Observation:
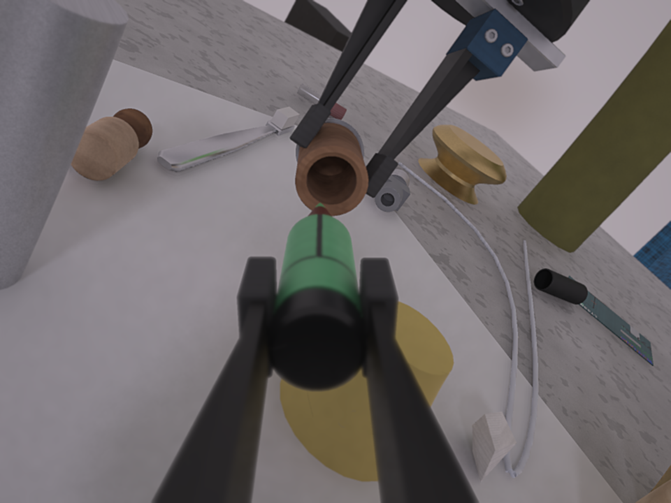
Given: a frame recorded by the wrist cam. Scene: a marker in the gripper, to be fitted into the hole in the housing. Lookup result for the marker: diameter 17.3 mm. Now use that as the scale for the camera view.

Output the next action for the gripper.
Tilt the marker's tail end 4° away from the viewer, pivoting on its leading end. Move the marker 4.2 mm to the right and 3.9 mm toward the viewer. Then push it straight in.
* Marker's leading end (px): x=320, y=205
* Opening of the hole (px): x=331, y=182
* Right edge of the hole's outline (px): x=357, y=181
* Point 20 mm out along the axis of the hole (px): x=332, y=201
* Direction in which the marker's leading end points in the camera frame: [-0.02, -0.36, 0.93]
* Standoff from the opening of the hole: 12.8 mm
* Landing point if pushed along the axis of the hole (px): x=320, y=193
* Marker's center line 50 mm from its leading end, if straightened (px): x=319, y=274
